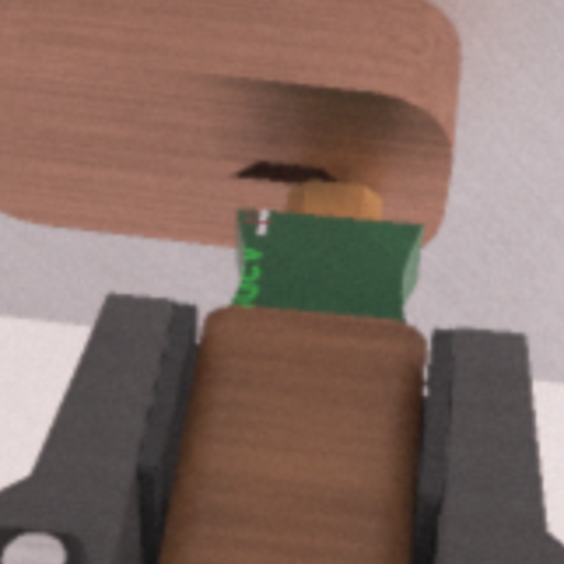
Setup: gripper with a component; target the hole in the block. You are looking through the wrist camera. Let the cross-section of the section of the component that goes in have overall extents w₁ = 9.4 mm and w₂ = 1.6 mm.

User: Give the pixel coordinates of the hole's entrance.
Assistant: (290, 174)
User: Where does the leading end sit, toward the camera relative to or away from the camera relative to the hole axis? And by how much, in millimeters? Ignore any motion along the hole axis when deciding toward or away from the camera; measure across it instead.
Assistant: Away, 0.8 mm
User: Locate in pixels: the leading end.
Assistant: (335, 187)
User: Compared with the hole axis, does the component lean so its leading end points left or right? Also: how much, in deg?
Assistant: 0 degrees
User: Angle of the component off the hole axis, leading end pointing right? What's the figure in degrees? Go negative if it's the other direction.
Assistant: 0
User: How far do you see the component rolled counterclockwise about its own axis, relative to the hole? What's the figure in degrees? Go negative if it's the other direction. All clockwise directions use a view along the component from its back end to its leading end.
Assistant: 2
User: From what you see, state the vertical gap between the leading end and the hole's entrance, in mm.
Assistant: 0.2 mm
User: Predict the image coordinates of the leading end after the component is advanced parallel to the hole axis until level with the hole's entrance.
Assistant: (335, 186)
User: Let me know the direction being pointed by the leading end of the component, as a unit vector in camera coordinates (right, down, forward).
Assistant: [0.12, -0.78, 0.61]
